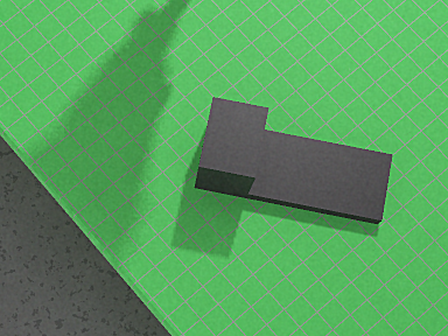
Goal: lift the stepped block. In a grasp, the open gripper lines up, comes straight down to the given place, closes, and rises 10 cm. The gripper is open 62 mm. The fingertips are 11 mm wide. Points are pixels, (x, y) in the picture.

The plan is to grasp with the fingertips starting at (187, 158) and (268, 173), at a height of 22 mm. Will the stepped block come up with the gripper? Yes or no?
Yes
